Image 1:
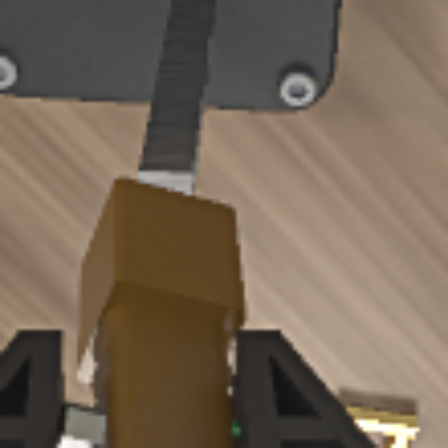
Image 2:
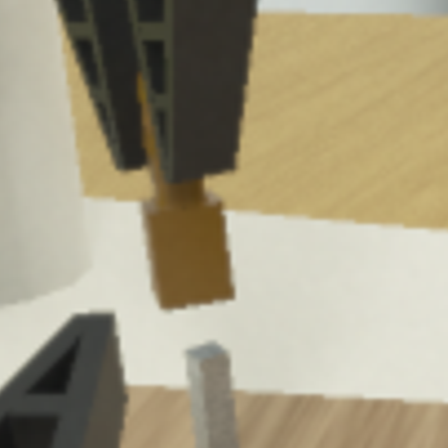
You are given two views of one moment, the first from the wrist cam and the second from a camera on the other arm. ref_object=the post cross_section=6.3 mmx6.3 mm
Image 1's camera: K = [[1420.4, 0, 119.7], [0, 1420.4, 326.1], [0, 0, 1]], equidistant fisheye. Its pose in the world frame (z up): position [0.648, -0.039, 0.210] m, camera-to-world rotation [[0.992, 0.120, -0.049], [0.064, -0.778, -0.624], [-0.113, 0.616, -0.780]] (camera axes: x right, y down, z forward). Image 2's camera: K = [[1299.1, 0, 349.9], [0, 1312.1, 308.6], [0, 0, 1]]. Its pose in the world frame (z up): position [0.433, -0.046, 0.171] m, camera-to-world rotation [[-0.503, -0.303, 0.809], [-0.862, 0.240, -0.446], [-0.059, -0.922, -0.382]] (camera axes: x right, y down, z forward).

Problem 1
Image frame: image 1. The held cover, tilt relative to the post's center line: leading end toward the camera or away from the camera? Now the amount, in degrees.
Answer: 1 deg toward

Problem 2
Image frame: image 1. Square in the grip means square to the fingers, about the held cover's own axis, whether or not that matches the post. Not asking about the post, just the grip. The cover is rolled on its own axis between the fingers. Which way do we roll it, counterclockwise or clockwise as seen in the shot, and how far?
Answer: Counterclockwise, 18°

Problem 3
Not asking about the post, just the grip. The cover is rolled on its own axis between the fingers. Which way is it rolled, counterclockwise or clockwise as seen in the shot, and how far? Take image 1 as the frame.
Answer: Clockwise, 18°

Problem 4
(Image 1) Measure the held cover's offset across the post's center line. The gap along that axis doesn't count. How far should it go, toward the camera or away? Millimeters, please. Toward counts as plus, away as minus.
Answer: -1.4 mm

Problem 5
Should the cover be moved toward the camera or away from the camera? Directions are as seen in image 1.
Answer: away from the camera

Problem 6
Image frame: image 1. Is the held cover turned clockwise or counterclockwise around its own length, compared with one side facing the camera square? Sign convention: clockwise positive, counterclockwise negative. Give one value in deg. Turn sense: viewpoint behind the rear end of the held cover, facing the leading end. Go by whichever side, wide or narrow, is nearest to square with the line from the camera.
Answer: 20

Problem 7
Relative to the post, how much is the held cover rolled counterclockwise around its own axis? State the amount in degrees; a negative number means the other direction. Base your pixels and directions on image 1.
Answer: -18

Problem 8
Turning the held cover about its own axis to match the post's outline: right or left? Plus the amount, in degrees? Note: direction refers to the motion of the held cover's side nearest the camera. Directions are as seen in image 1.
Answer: 18 deg left

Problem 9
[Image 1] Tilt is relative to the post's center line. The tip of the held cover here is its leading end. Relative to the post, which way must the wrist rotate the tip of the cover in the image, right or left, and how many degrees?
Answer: Right, 7 degrees

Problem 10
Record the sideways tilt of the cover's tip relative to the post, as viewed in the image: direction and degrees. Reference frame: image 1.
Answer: Left, 7°
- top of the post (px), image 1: (165, 194)
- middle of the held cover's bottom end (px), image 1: (157, 239)
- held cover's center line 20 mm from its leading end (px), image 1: (161, 359)
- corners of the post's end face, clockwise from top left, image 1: (138, 170), (192, 173), (191, 218), (137, 215)
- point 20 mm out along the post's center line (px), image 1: (148, 297)
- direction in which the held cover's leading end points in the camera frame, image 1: [0.00, -0.64, 0.77]
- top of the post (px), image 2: (206, 350)
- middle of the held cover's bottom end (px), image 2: (193, 297)
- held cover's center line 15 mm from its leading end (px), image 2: (182, 217)
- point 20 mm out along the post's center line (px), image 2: (195, 250)
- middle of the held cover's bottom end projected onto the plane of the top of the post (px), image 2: (199, 352)
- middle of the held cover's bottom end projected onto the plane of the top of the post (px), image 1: (166, 184)

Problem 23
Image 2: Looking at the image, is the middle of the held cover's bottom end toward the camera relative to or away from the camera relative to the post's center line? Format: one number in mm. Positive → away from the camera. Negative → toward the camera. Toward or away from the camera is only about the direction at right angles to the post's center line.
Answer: -0.5

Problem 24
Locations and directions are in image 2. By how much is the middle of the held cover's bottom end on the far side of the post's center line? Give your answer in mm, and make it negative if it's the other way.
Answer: -0.5
